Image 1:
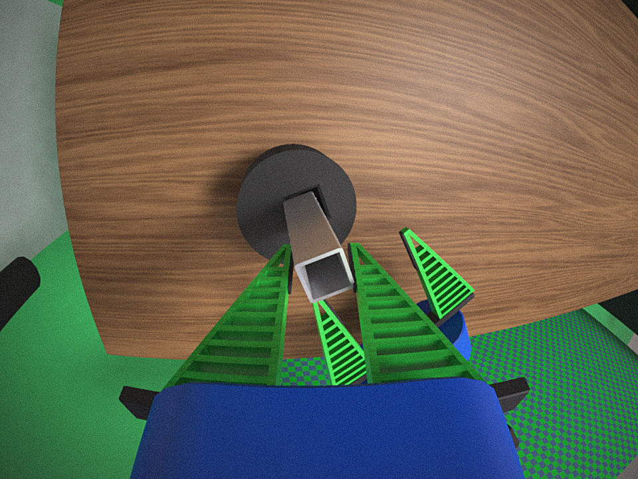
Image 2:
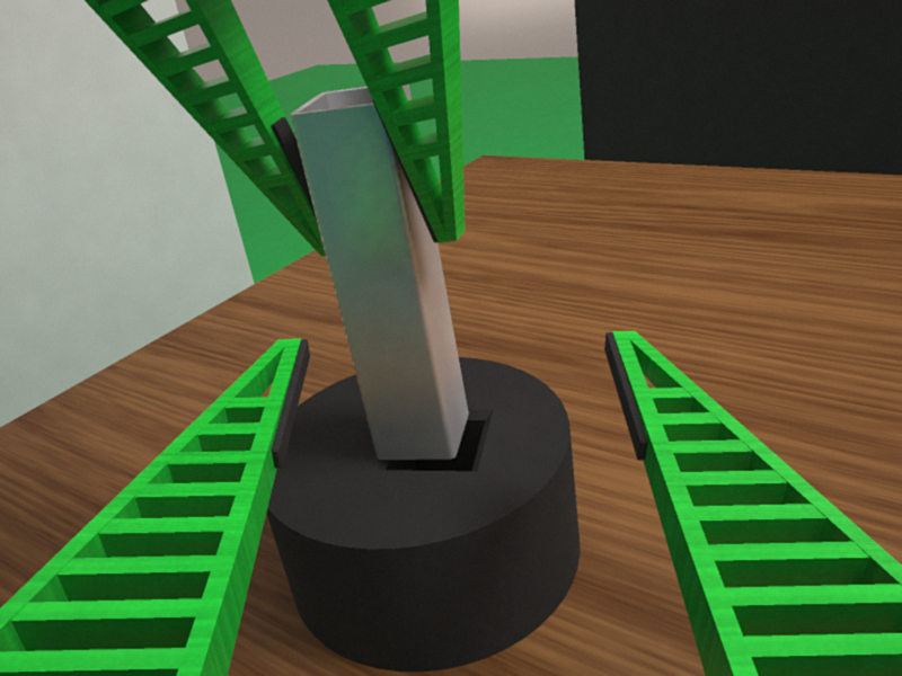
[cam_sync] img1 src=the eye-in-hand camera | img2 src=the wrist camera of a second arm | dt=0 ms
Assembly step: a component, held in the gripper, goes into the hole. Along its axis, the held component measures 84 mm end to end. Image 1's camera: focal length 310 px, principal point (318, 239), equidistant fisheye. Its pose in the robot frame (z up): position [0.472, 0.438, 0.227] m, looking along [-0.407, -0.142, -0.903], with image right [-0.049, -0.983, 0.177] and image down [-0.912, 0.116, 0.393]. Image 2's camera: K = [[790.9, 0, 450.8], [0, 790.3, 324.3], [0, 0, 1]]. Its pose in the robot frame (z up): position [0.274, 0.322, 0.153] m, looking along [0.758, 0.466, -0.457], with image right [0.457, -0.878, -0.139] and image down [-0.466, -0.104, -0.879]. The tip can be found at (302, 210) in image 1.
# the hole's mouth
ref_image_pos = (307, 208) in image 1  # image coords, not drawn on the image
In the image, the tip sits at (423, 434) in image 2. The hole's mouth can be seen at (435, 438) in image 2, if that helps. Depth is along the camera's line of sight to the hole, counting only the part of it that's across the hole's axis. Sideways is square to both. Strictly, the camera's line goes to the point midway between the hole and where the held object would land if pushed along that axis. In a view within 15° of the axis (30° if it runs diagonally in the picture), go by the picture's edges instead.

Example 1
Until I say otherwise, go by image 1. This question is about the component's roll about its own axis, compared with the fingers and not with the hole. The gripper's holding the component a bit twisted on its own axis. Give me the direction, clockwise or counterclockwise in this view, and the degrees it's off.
Counterclockwise, 18°
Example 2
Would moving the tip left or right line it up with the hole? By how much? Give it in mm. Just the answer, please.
right, 3 mm
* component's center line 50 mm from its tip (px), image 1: (313, 242)
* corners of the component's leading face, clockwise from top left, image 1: (282, 202), (312, 190), (322, 218), (293, 229)
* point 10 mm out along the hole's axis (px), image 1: (309, 213)
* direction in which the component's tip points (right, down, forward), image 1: [-0.16, -0.40, 0.90]
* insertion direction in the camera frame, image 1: [-0.18, -0.39, 0.90]
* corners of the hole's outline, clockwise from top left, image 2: (405, 414), (484, 413), (470, 465), (383, 465)
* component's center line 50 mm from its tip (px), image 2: (384, 251)
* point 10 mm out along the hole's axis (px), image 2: (429, 405)
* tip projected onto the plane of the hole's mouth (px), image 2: (424, 437)
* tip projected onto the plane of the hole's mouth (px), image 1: (302, 209)
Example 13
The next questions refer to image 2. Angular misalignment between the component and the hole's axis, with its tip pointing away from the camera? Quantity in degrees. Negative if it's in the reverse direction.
0
